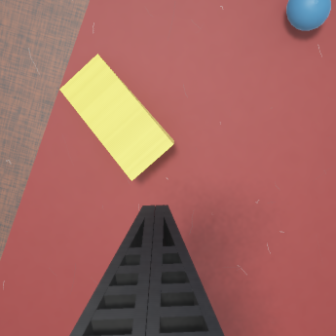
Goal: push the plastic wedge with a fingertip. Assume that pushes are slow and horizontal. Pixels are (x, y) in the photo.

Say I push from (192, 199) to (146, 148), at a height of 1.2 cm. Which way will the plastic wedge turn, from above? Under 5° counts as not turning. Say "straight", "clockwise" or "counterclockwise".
straight
